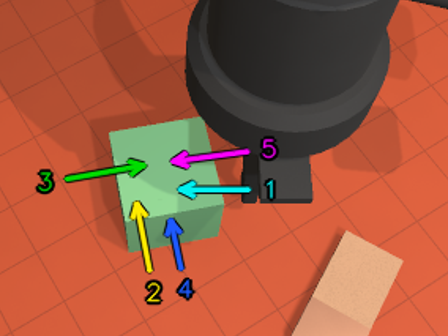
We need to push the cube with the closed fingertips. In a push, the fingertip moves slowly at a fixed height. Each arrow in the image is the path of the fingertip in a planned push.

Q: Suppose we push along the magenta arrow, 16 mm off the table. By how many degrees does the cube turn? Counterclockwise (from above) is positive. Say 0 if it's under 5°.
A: 17

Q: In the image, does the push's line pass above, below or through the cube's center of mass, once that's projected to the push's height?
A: Above it

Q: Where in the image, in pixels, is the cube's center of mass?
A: (165, 186)

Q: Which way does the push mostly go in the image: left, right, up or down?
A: left

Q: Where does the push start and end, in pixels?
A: From (247, 151) to (173, 161)
